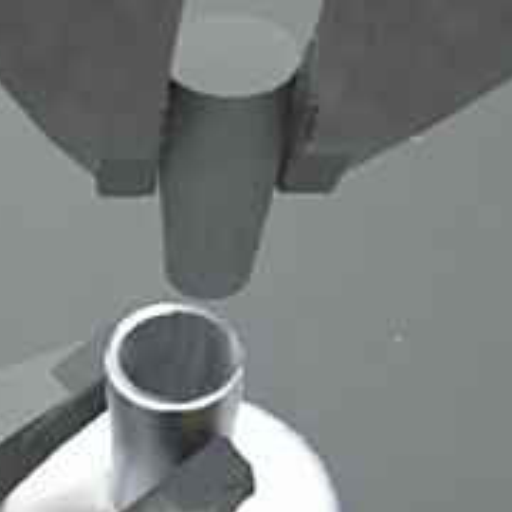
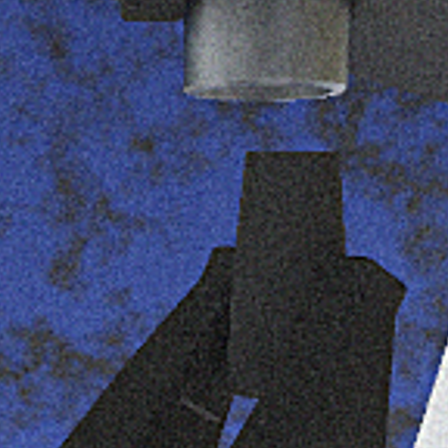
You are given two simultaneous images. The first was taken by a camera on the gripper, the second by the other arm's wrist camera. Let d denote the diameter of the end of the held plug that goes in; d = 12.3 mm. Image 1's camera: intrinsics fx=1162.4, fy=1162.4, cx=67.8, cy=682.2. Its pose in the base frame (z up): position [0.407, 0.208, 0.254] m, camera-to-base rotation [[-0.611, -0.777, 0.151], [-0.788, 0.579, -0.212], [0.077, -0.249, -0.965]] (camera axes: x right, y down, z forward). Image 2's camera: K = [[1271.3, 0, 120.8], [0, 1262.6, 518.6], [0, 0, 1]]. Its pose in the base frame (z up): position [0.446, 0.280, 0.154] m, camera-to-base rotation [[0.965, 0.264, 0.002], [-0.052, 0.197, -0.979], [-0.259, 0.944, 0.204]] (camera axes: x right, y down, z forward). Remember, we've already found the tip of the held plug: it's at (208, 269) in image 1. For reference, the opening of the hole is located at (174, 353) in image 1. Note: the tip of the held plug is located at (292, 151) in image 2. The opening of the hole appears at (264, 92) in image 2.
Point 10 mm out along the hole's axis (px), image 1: (176, 287)
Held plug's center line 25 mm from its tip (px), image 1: (229, 57)
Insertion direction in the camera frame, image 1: [0.06, 0.46, 0.89]
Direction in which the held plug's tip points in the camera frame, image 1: [0.02, 0.49, 0.87]
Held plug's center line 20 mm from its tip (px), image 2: (287, 341)
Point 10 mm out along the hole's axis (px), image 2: (261, 197)
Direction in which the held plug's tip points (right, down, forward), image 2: [-0.01, -0.96, -0.28]
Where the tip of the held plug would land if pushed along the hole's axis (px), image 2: (293, 100)
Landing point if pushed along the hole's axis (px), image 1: (206, 303)

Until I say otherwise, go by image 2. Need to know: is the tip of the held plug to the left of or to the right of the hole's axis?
Right

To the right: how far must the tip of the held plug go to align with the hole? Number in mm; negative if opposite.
-3

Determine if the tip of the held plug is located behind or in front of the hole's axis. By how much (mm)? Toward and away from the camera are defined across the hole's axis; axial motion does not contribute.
Behind, 8 mm

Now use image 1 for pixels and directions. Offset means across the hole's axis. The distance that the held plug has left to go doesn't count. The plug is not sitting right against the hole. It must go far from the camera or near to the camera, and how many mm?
Near to the camera, by 8 mm.

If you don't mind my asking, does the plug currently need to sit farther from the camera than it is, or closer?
closer
